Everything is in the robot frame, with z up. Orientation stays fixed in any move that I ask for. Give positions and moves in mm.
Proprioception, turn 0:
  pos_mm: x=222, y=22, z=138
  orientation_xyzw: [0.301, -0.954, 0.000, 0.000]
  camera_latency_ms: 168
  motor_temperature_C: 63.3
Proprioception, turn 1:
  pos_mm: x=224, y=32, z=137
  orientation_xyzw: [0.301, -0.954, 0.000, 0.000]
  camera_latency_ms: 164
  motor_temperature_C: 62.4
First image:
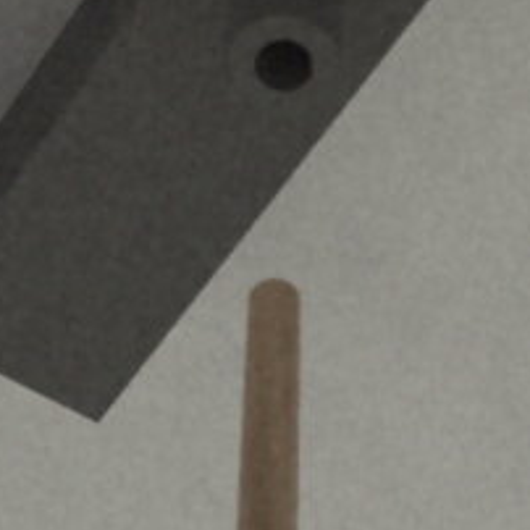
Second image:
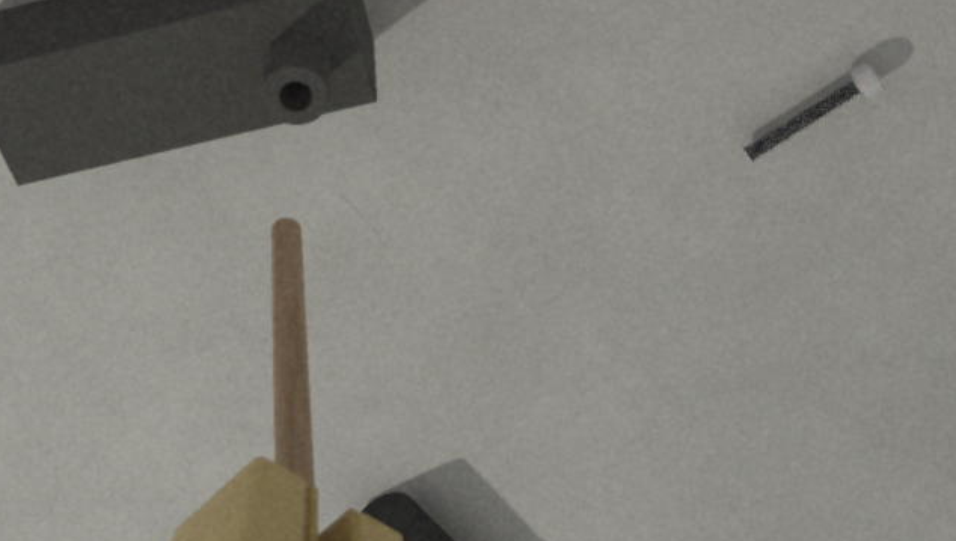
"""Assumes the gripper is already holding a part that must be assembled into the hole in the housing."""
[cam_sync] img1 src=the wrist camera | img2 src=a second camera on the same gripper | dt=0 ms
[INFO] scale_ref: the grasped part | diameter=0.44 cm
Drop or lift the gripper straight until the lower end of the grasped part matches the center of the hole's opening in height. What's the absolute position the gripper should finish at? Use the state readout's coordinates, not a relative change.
x=224, y=32, z=98
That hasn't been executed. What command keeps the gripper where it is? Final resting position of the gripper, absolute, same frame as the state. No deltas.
x=224, y=32, z=137
